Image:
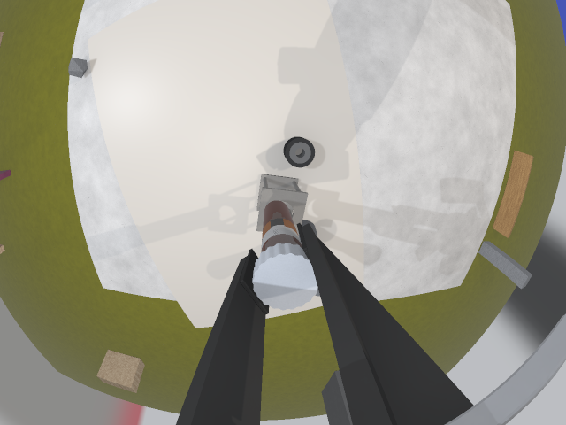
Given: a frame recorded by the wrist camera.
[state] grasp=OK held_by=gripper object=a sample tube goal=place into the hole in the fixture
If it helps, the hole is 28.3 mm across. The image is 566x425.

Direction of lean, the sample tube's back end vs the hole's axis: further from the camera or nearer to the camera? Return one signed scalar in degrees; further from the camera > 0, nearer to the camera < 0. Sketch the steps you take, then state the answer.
If it were straight, the sample tube would be seen about 24° from end-on
It's seen about 15° from end-on
Its back end leans 24 - 15 = 9° nearer to the camera, so its tip points further from the camera
=> -9

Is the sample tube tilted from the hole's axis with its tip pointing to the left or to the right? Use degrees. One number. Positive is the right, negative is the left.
1

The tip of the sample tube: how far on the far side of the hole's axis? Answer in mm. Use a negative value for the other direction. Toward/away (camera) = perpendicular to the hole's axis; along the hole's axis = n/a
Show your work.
Tip at [276, 212], hole at [280, 213]
Gap along the axis ≈ 11.7 mm
Pushed straight in, it lands at [275, 208]
Its miss has a component of 6.1 px nearer to the camera
Scale that way ≈ 0.84 px/mm
Offset = 6.1 / 0.84 = 7.3 mm
=> -7.3

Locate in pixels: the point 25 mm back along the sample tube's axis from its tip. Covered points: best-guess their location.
[277, 219]

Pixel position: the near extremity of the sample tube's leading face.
[274, 201]

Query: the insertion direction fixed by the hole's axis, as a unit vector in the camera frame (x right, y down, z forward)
[-0.10, -0.39, 0.91]

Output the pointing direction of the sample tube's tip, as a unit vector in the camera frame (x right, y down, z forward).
[-0.06, -0.25, 0.97]
